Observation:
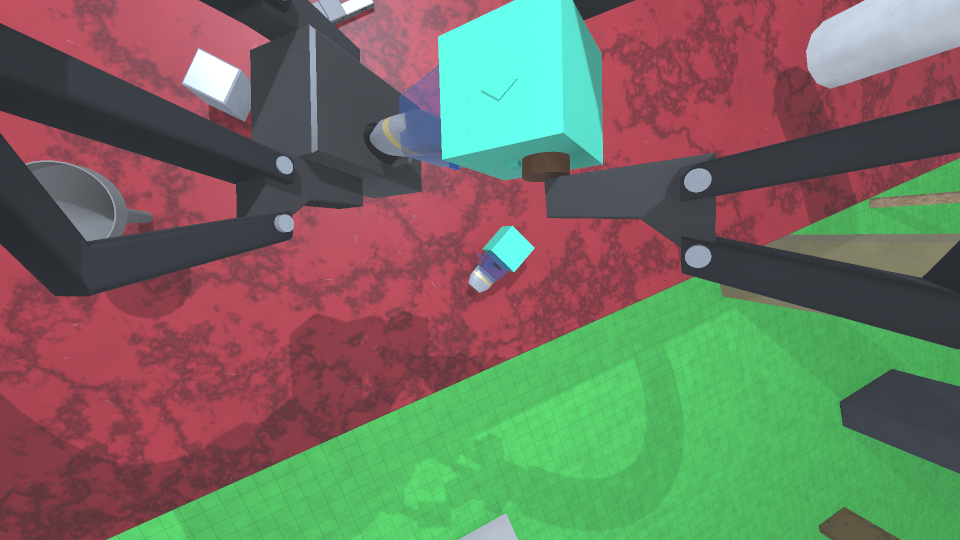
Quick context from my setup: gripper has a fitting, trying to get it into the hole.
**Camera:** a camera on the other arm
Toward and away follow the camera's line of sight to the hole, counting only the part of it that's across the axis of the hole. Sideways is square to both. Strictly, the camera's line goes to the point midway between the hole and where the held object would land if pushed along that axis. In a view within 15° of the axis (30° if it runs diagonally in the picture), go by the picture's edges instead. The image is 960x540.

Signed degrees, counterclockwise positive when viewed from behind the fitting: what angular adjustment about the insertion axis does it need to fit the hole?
-2.6
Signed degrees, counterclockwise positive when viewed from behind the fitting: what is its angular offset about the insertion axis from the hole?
+2.6
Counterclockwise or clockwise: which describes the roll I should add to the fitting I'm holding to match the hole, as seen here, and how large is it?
Clockwise, 2.6°.
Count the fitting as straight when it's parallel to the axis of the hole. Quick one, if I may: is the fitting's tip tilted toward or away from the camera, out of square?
Away
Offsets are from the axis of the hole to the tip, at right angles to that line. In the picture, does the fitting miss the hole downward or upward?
It misses upward in the picture.
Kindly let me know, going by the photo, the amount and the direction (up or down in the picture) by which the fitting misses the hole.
Up, 1.3 mm
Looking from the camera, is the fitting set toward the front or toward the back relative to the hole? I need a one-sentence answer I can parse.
It is set toward the front.
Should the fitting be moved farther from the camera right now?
Yes
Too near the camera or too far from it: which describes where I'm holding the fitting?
Too near the camera.
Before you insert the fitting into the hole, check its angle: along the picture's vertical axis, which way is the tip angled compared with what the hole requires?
Down
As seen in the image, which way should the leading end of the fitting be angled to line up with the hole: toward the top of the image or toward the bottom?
top
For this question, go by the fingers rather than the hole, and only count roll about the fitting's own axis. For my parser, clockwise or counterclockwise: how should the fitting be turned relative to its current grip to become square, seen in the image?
counterclockwise
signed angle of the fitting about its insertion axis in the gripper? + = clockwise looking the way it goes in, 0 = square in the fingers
+8.5°
